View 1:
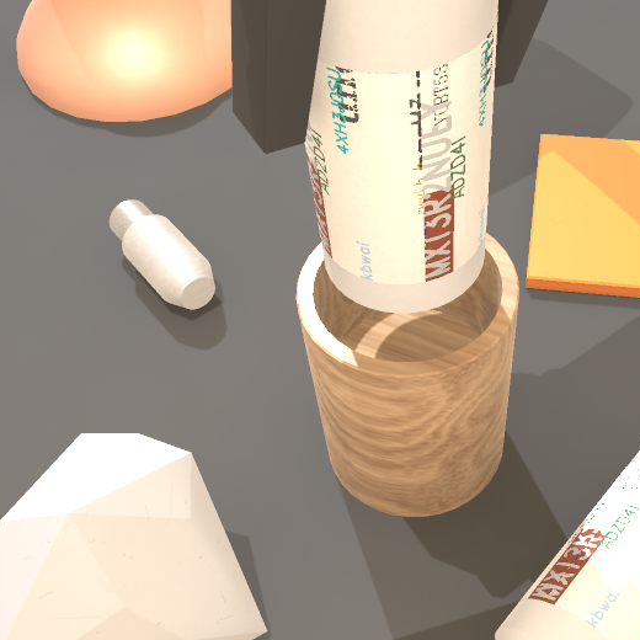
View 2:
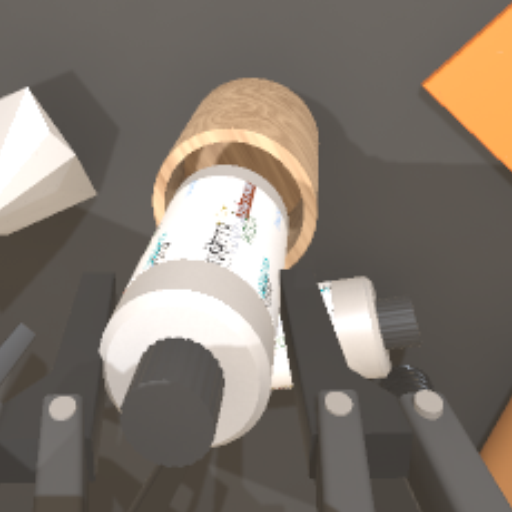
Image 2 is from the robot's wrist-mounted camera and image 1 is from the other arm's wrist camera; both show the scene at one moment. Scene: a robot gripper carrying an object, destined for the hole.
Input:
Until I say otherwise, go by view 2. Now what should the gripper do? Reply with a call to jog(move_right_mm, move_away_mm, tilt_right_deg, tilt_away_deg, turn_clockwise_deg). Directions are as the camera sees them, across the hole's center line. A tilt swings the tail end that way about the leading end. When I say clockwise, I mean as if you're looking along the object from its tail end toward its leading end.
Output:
jog(0.1, 0.5, 0, 0, 0)
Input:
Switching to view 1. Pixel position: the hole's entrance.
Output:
(407, 286)
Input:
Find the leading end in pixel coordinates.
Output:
(404, 258)
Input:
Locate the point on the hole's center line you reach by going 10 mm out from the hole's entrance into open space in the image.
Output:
(405, 252)
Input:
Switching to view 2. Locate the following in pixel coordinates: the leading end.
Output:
(229, 218)
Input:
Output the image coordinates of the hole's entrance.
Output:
(232, 208)
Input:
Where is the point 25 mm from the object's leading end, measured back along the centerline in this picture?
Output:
(215, 263)
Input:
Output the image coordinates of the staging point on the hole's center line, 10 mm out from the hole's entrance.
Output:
(228, 223)
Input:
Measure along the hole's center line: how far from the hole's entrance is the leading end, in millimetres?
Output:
7.9 mm
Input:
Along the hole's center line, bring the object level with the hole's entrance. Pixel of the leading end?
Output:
(232, 206)
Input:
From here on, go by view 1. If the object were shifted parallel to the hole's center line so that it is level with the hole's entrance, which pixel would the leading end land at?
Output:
(406, 285)
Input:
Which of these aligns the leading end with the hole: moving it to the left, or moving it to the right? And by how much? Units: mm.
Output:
0.3 mm right
